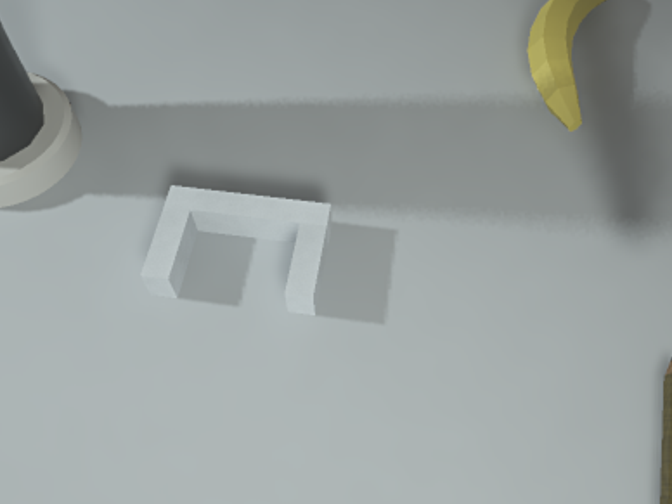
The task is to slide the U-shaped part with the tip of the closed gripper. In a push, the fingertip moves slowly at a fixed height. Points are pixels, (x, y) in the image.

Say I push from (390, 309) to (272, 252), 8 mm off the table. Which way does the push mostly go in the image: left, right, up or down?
left

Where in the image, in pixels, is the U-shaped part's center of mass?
(244, 237)

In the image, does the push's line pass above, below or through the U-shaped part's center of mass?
Through it

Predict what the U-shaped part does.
It slides along with almost no turn.
